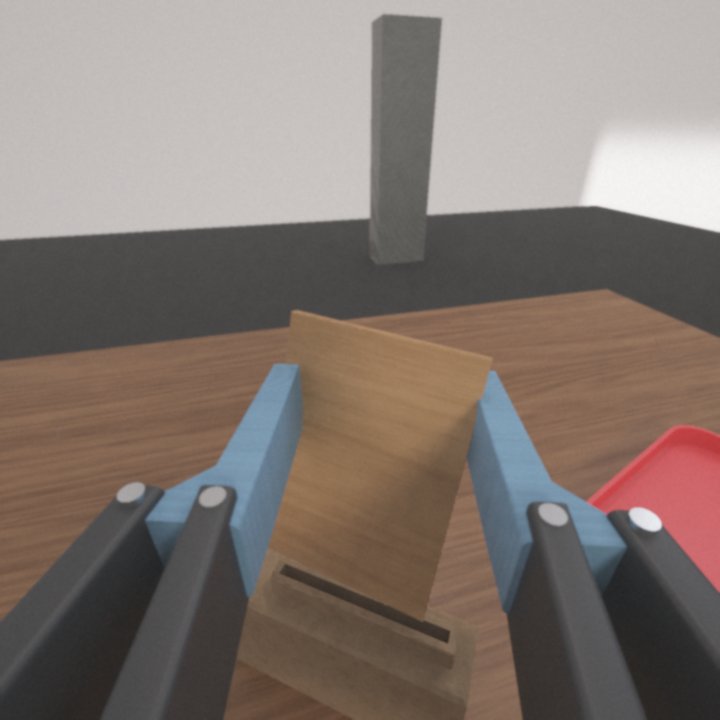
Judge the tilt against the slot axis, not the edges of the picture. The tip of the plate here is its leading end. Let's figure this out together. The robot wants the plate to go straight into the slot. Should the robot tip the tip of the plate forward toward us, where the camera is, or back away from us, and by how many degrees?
Back away from us, 13 degrees.

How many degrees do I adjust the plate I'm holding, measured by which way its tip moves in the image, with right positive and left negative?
10°

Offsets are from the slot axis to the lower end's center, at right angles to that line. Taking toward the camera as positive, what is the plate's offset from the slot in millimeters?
-5.2 mm

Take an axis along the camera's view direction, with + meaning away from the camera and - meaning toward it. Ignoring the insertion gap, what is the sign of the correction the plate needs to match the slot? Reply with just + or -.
-

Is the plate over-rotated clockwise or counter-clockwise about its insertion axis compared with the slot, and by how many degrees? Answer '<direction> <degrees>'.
clockwise 2

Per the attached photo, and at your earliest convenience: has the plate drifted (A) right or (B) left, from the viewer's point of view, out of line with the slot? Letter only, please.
B

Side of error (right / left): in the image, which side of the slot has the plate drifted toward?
Left

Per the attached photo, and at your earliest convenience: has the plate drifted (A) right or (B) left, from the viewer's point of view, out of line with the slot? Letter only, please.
B

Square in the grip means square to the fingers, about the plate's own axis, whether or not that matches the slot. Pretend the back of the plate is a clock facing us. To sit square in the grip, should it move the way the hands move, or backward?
It should move backward, 19°.
